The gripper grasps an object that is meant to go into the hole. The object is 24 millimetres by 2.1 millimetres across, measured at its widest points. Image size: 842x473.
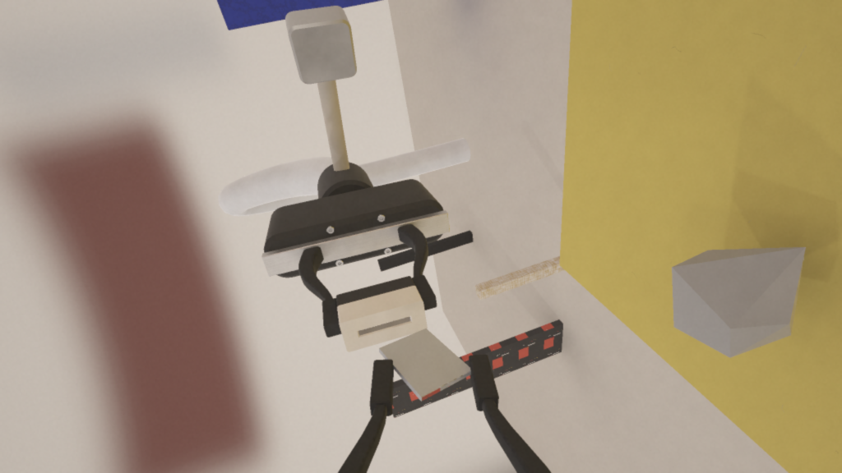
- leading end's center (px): [403, 339]
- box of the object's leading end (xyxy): [378, 327, 425, 351]
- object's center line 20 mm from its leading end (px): [429, 366]
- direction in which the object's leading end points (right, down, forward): [-0.56, -0.33, 0.76]
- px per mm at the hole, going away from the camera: 1.7
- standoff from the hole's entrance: 13.6 mm
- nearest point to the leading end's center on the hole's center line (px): [390, 345]
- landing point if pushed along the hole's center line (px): [396, 320]

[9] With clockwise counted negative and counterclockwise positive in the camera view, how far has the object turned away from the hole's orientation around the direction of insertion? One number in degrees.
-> -8.2°

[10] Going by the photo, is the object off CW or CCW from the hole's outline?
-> It's off 8.2° CW.

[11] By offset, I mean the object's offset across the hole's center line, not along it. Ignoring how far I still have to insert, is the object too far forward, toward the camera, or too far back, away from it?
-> It's too far forward.

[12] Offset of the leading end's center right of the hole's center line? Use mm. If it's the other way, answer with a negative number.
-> 5.9

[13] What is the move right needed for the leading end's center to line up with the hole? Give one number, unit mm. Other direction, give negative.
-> -5.9

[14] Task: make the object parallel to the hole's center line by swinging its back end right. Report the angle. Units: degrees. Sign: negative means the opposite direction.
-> -18.7
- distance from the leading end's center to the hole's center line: 6.0 mm
